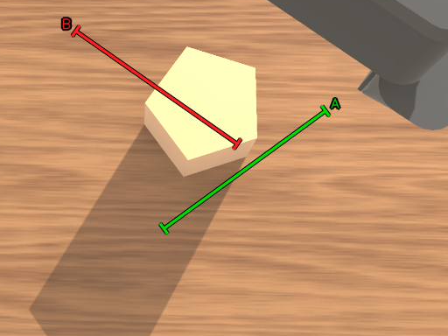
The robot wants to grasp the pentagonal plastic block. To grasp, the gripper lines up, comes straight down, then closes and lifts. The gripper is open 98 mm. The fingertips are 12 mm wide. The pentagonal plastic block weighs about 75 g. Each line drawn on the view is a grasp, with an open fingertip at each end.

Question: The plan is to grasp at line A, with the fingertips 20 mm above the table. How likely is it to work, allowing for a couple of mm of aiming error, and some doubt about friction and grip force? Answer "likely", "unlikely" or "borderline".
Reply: unlikely
